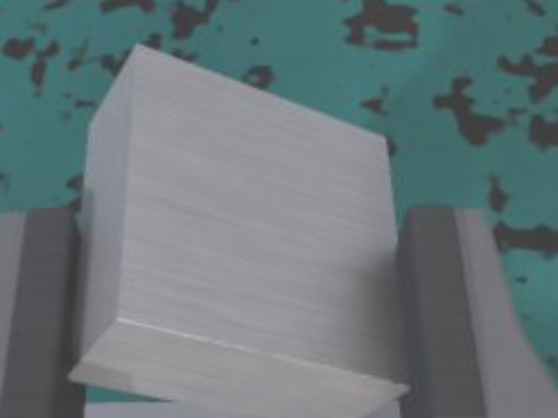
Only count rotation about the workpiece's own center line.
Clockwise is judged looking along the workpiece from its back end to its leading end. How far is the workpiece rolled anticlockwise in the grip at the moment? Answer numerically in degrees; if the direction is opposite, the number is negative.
-28.8
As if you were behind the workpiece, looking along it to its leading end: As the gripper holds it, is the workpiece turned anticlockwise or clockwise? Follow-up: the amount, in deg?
clockwise, 28.8 degrees
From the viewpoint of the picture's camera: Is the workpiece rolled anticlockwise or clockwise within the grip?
clockwise
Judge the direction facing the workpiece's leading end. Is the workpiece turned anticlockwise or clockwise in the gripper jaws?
anticlockwise
